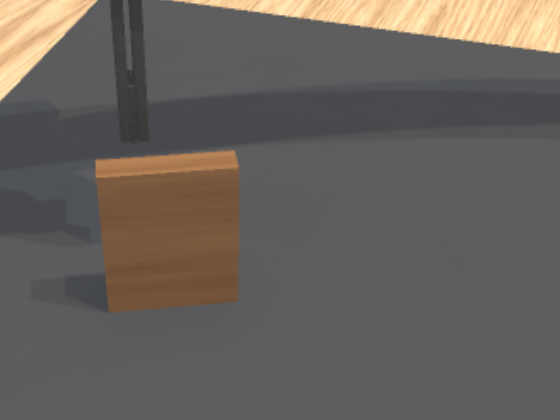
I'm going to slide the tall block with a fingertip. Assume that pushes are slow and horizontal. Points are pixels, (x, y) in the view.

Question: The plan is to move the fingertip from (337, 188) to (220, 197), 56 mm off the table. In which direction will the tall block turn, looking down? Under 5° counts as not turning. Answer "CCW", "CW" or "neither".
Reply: neither

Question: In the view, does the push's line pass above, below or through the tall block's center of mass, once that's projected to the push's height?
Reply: Through it

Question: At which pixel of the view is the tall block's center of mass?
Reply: (170, 233)

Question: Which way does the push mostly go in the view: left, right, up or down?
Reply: left
